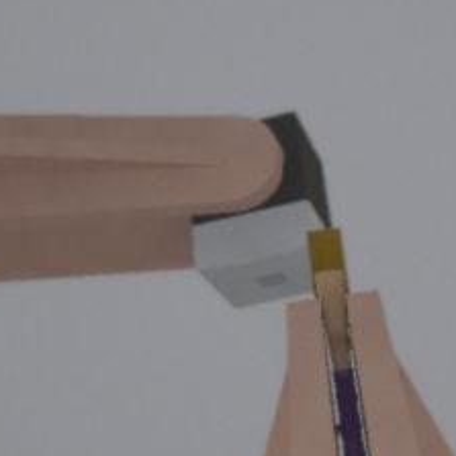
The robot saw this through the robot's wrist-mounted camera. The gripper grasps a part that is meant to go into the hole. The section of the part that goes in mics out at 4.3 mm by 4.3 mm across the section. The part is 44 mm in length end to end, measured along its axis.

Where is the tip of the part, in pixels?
[323, 235]
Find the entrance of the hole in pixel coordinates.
[272, 280]
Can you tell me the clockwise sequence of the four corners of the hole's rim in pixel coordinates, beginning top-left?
[254, 278], [282, 272], [289, 281], [262, 287]
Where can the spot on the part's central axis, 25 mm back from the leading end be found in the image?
[351, 430]
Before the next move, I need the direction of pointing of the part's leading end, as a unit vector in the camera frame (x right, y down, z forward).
[-0.14, -0.89, 0.44]
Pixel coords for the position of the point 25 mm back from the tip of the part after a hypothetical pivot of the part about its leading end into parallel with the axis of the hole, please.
[353, 430]
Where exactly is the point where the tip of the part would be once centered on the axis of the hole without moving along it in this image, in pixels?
[277, 320]
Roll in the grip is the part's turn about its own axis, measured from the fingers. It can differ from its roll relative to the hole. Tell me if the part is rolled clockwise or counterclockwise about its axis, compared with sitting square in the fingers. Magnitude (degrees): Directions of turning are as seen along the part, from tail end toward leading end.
Unclear from this view: somewhere between 21 degrees clockwise and 8 degrees counterclockwise. A closer look or another angle would help.
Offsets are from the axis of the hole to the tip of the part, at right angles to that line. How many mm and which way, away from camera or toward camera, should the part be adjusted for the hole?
29.3 mm away from the camera.
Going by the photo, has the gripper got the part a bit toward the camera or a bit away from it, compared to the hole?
A bit toward the camera, 29.3 mm.
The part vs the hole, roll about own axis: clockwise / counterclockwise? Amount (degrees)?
Unclear from this view: probably between 27 degrees clockwise and 1 degree counterclockwise. A closer look or another angle would help.
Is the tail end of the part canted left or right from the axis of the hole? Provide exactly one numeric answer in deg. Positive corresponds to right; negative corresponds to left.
0
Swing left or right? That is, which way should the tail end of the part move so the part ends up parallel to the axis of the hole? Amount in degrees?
0 degrees
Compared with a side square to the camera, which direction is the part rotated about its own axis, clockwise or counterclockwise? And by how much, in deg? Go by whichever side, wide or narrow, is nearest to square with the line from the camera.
Unclear from this view: probably between 6 degrees clockwise and 23 degrees counterclockwise. I'd look again from closer, or from another side.
